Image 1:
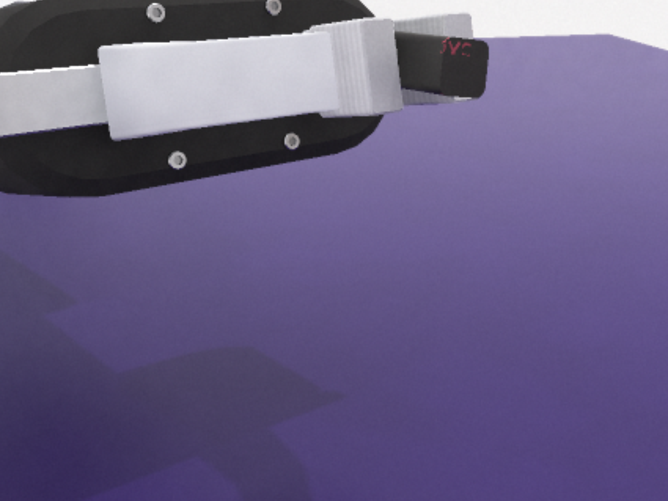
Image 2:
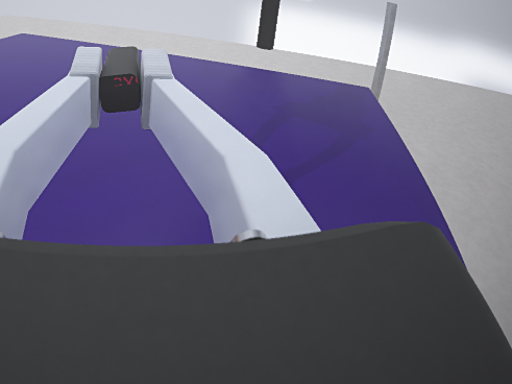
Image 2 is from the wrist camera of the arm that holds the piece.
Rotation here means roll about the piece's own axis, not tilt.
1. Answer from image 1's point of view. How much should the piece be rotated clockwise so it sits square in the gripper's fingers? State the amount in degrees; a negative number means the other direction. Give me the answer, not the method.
-9
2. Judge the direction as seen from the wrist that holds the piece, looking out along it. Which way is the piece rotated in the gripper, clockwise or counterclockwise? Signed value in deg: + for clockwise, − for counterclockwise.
-9
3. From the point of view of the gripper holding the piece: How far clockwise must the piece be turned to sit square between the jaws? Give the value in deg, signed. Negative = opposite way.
9
